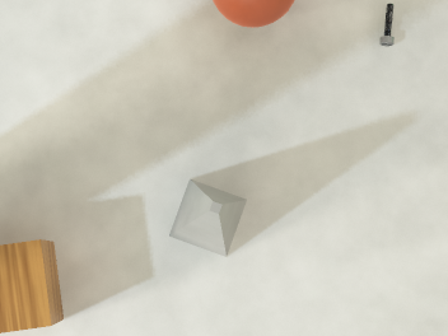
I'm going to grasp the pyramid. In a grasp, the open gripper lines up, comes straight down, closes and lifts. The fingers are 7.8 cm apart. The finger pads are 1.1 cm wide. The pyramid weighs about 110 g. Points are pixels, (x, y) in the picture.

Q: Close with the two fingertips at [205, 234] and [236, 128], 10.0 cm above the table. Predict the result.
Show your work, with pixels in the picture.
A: Way in: clear.
The fingers overlap it by 2.4 cm from their tips.
Width at the pads: 1.7 cm
Once gripped, the pads press on it about 10° from head-on.
Weight: about 110 g
Center of mass: [209, 215], 0.1 cm horizontally from the middle of where it's gripped
The pads can hold that.
Answer: It's held firmly, and lifts cleanly.
